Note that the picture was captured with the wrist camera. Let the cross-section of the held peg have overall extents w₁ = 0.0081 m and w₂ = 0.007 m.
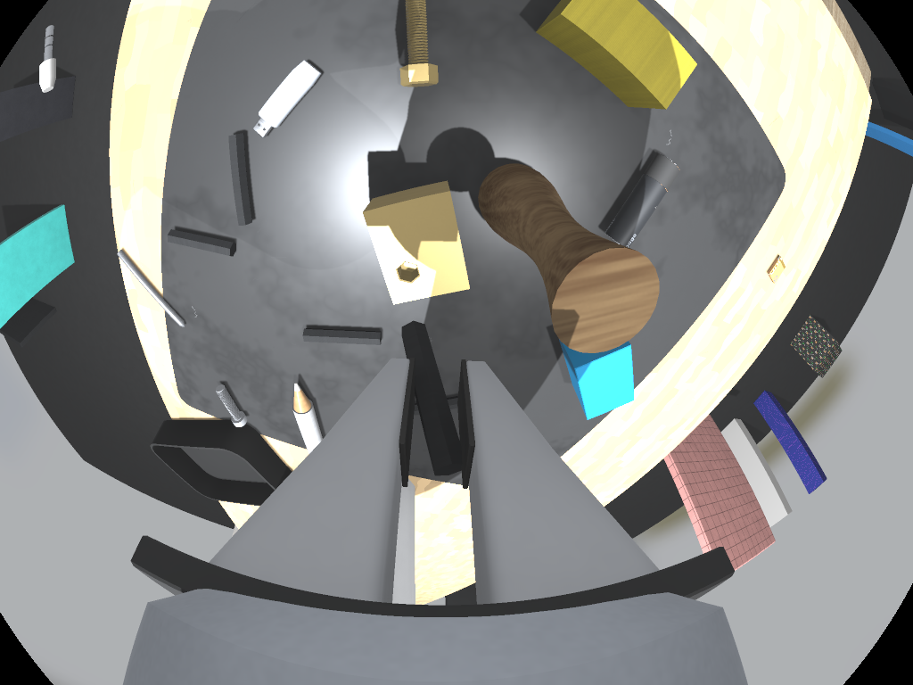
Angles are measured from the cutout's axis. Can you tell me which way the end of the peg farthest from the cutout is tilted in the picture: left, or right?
Right
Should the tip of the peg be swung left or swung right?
It should be swung right.
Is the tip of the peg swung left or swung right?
It's swung left.
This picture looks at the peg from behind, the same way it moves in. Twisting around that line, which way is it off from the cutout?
Clockwise.
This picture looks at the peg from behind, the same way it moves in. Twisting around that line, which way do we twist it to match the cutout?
Counterclockwise.
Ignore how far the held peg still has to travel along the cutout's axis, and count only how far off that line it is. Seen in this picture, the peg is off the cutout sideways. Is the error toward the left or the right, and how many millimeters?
Toward the right, 3.8 mm
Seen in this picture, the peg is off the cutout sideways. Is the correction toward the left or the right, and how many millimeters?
Toward the left, 3.8 mm
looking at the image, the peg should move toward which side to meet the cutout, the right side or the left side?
the left side
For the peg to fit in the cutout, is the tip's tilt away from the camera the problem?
No
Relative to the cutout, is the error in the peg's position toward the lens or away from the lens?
Toward the lens
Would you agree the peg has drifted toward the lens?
Yes
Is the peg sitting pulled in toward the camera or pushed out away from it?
Pulled in toward the camera, 2.0 mm.
